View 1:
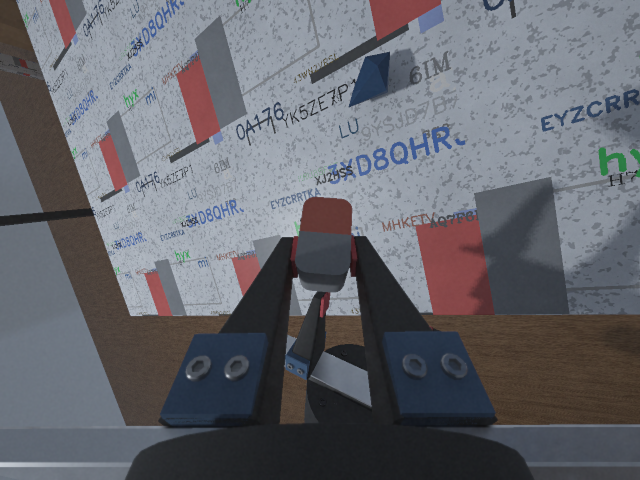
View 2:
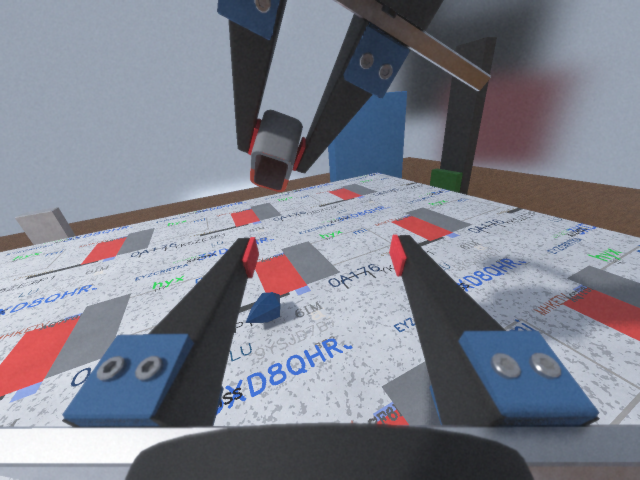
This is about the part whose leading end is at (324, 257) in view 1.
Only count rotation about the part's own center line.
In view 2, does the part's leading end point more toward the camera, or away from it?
toward
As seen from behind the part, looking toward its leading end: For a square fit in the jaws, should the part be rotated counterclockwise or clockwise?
counterclockwise
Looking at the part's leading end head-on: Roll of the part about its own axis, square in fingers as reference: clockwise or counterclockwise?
counterclockwise
